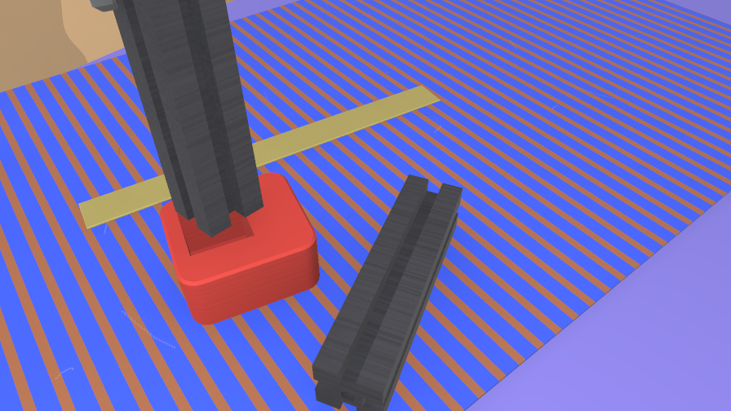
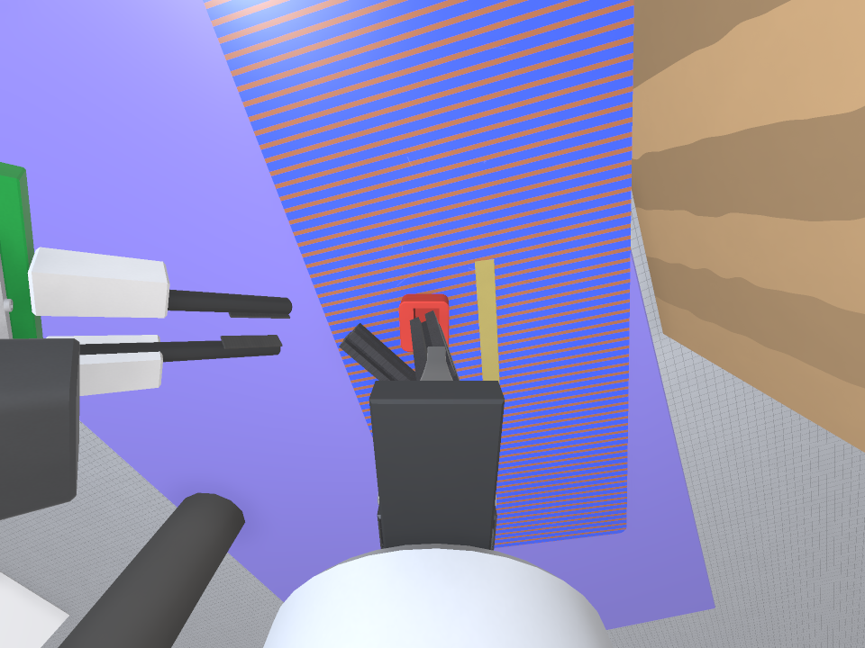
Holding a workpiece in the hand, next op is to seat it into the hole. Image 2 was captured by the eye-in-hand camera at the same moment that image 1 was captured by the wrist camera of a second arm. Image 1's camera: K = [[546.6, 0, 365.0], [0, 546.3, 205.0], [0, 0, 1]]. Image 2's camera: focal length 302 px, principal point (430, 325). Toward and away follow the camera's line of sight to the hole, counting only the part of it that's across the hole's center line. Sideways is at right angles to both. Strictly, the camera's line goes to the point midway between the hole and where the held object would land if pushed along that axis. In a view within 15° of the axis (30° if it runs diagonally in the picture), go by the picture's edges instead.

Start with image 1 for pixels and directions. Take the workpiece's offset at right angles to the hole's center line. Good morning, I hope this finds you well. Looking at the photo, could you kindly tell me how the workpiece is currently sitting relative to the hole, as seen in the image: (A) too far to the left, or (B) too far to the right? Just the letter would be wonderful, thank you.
B

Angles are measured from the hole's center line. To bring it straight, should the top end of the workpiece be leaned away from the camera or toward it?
Lean it 8 degrees toward the camera.

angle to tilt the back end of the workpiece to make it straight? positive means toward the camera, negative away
+8°

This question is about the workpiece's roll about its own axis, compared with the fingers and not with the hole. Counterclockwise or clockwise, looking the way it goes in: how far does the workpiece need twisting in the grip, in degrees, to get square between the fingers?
clockwise, 22 degrees

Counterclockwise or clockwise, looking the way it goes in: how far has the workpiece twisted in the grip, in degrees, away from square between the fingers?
counterclockwise, 22 degrees

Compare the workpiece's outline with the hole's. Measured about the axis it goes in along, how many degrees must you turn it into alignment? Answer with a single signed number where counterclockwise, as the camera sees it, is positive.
-22 degrees

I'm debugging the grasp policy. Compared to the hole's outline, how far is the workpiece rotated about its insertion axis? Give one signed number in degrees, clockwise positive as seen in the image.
-22°

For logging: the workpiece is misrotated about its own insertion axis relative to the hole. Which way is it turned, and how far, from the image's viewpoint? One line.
counterclockwise 22 degrees
